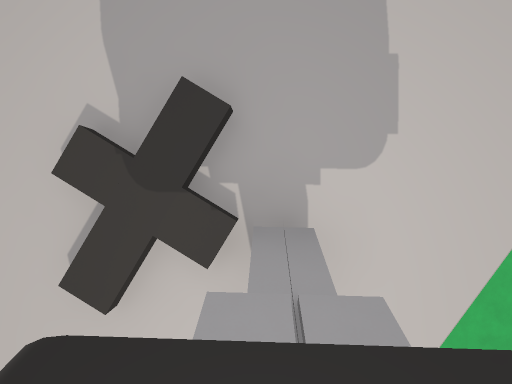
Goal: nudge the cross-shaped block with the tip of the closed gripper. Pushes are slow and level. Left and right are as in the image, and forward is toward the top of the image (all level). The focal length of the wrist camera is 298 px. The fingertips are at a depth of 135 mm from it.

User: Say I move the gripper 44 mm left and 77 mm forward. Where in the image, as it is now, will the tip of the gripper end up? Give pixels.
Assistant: (186, 78)

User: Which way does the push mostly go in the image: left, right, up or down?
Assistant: up

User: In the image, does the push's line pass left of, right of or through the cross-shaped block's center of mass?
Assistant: Right of it

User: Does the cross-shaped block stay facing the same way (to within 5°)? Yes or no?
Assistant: No

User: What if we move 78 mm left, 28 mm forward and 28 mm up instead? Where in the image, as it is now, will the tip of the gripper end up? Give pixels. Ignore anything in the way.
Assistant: (73, 186)

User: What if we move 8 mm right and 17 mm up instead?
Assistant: (306, 257)
